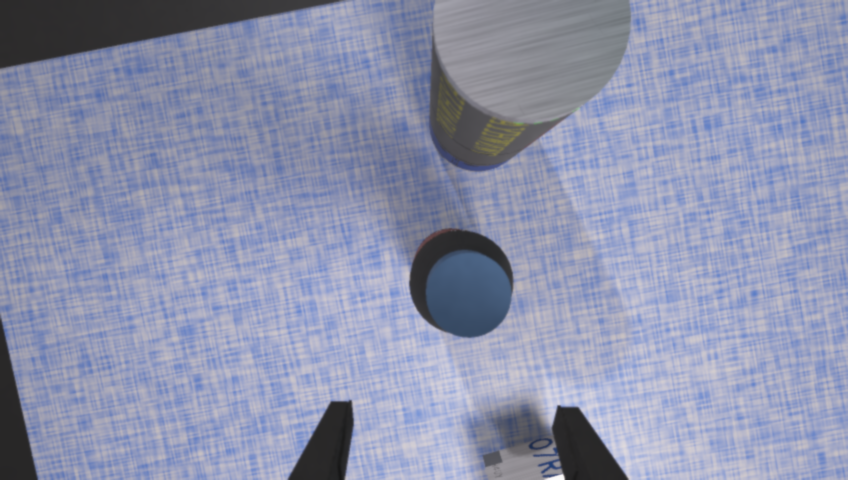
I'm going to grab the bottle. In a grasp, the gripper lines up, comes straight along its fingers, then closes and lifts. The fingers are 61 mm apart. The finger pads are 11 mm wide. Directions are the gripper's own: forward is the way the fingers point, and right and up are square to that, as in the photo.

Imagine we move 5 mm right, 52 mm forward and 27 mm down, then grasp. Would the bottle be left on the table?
Yes.

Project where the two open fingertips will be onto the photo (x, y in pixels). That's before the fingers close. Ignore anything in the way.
(384, 350) and (527, 354)

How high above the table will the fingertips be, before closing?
63 mm
